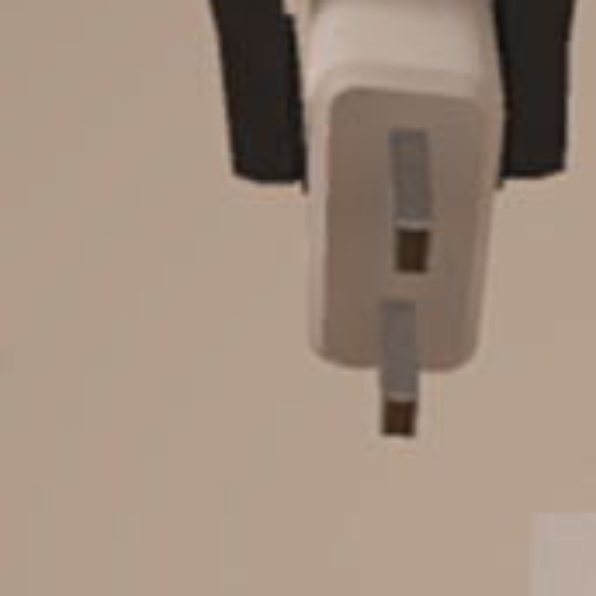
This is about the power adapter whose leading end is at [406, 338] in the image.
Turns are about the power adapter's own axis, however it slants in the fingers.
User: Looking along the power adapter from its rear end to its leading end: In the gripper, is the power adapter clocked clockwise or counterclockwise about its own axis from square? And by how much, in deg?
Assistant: 5 degrees counterclockwise
